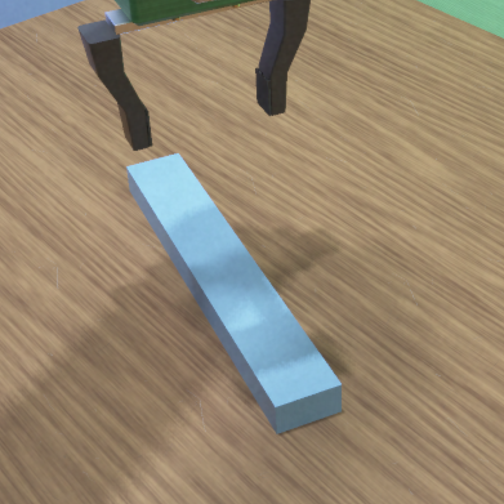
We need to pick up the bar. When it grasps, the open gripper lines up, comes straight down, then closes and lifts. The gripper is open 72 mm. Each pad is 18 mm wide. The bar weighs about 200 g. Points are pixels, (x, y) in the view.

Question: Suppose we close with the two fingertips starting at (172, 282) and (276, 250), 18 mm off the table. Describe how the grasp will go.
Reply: It's held firmly, and lifts cleanly.
